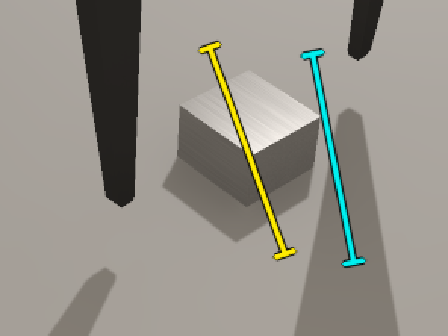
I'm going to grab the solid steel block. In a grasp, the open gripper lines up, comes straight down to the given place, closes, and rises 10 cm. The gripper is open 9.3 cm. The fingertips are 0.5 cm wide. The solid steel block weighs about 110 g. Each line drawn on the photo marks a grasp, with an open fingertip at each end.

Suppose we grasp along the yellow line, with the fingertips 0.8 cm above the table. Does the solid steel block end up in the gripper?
Yes
